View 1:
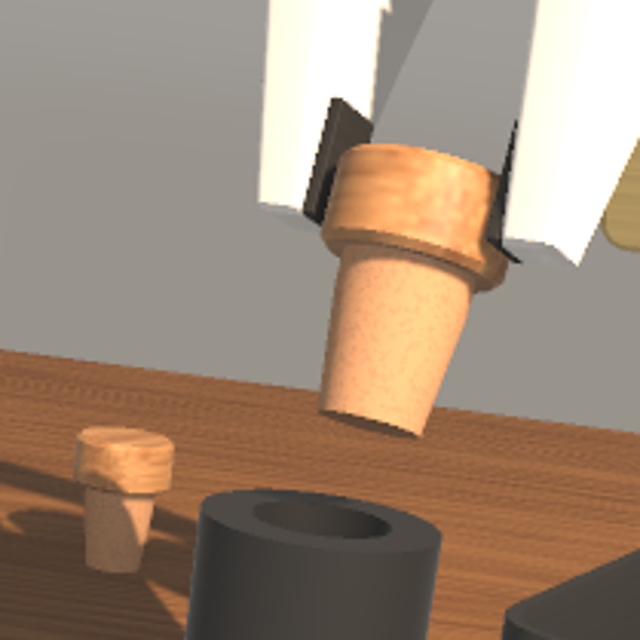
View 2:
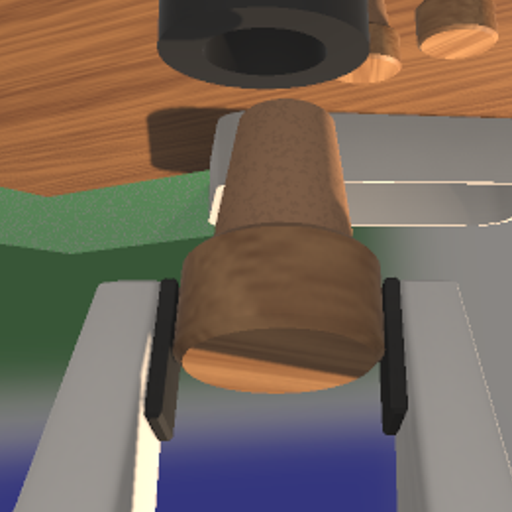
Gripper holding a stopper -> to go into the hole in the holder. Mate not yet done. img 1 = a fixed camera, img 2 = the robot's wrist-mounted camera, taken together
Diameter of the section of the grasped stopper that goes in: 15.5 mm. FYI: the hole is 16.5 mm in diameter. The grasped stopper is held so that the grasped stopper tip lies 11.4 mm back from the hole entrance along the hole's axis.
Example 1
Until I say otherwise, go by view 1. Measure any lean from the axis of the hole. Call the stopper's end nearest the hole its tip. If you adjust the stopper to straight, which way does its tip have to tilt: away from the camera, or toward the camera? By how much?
Away from the camera, 17.2 degrees

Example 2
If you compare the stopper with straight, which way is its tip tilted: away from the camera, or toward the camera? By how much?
Toward the camera, 17.2 degrees

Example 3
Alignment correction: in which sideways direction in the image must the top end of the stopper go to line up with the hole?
Left

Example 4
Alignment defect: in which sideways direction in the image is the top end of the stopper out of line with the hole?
Right

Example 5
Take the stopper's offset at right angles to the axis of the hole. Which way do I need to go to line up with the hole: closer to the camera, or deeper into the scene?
Closer to the camera.

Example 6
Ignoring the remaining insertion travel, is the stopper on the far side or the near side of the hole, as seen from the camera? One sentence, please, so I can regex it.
It is on the far side.

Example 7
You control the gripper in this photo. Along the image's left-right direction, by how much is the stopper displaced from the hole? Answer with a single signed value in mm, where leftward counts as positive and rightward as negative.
-3.8 mm
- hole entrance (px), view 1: (321, 519)
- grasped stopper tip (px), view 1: (368, 424)
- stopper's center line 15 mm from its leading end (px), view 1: (401, 297)
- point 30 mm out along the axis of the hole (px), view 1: (357, 258)
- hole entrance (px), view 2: (265, 53)
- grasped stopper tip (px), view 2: (286, 128)
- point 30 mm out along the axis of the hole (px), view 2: (266, 282)
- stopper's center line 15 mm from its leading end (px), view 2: (283, 235)
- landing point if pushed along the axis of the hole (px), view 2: (285, 44)
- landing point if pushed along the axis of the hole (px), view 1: (354, 521)

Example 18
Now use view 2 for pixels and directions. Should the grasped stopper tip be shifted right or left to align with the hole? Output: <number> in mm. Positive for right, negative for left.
-2.7

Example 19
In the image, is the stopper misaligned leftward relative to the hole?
No
